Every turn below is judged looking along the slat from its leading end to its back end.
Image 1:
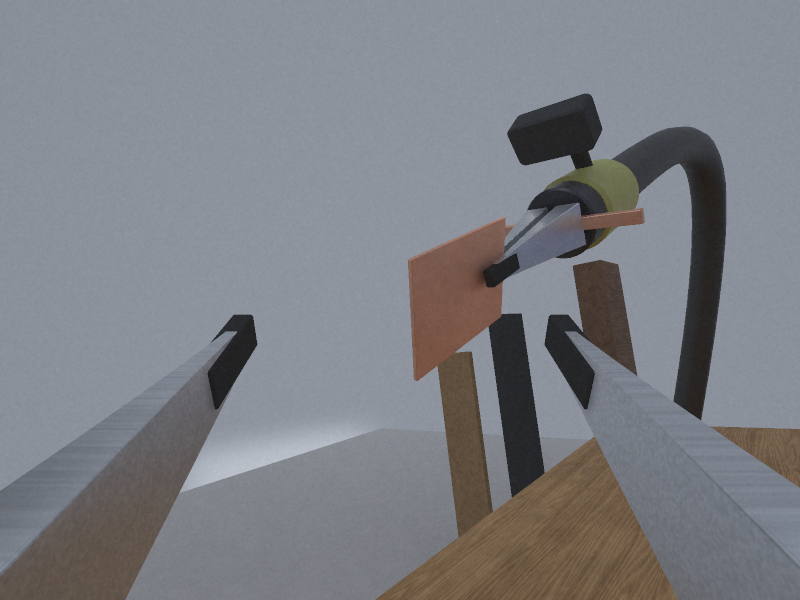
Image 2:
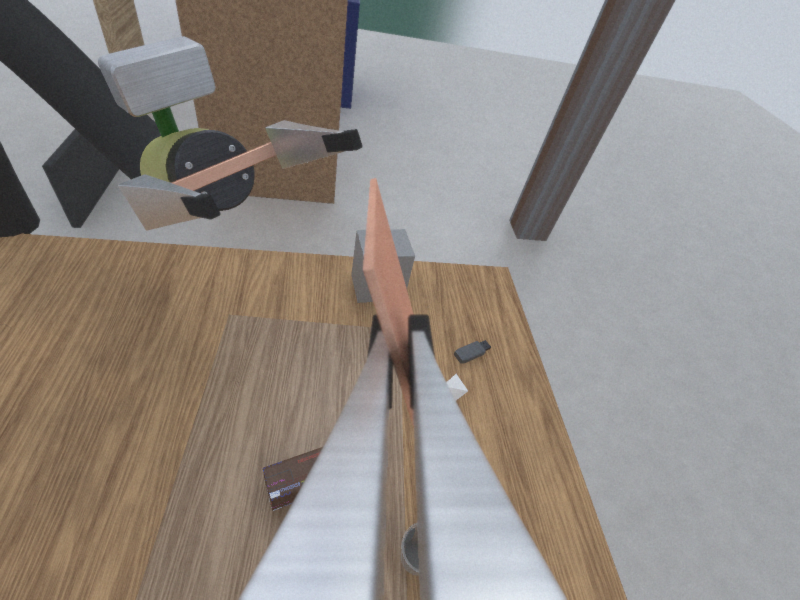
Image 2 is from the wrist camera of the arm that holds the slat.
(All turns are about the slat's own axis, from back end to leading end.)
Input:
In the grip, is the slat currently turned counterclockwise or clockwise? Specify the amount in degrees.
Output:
14° clockwise
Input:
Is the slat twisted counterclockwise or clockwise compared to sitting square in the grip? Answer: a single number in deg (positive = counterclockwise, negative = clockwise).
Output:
-14
